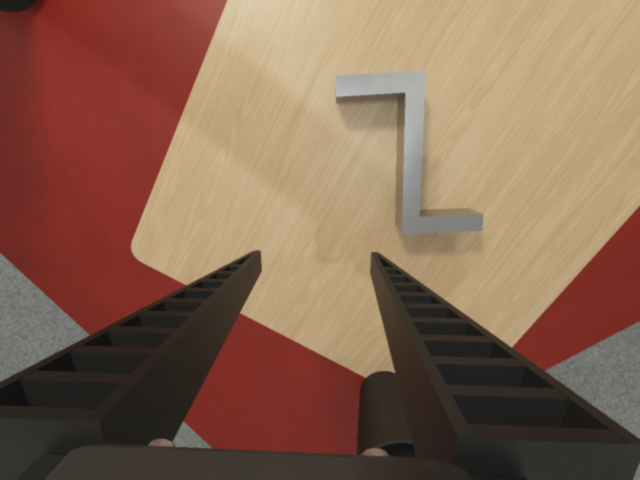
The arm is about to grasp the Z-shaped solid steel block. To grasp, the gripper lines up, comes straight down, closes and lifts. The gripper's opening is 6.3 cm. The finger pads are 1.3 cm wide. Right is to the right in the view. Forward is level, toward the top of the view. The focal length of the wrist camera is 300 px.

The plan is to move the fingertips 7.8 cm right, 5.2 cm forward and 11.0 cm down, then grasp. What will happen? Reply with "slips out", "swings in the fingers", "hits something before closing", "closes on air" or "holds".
holds
